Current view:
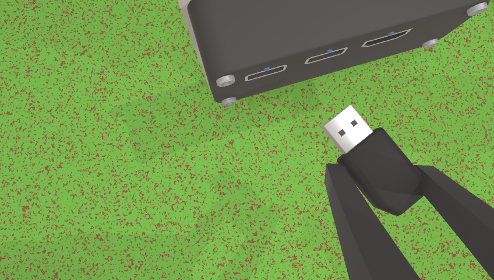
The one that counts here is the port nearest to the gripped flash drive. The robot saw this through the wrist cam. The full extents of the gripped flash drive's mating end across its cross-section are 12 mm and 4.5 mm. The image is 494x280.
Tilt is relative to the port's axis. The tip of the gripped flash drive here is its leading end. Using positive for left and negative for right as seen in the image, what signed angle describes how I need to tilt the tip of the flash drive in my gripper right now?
-20.8°
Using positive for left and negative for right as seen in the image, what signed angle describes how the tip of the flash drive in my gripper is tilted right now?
20.8°
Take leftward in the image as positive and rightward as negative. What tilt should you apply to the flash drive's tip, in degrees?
-20.8°
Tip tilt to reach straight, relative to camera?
6.7° away from the camera.
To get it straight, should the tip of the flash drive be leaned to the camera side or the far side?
Lean it 6.7° to the far side.
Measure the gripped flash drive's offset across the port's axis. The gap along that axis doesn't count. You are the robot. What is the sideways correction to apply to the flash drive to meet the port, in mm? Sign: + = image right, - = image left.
+3.0 mm
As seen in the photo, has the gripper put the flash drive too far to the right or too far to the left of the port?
It has put it too far to the left.
